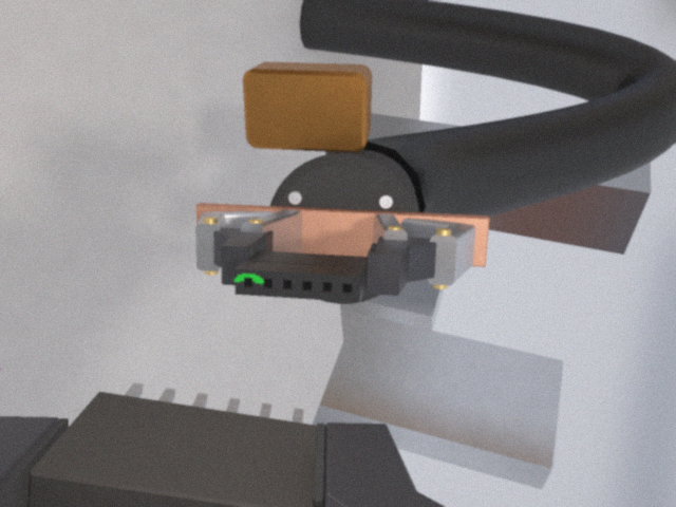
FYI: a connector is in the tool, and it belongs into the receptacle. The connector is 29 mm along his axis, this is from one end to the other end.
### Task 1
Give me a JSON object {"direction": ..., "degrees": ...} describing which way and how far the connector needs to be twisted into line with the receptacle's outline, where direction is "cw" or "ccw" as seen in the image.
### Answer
{"direction": "ccw", "degrees": 8}
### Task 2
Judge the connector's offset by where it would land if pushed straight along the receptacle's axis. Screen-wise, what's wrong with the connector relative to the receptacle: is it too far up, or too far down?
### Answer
It's too far down on the screen.
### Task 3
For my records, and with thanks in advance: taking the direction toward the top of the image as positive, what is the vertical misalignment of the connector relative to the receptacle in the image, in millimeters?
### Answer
-3.1 mm
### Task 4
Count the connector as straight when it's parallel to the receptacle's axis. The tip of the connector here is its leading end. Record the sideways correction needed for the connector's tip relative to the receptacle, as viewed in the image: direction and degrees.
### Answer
Right, 9°
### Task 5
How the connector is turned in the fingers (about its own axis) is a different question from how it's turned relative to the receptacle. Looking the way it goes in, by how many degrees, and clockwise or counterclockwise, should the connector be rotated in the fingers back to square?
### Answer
It should be rotated 8° counterclockwise back to square.
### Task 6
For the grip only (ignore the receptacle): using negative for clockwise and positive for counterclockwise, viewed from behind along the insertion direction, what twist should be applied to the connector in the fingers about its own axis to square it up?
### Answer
8°
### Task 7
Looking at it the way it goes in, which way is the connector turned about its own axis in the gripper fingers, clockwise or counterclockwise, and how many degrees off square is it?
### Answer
8° clockwise
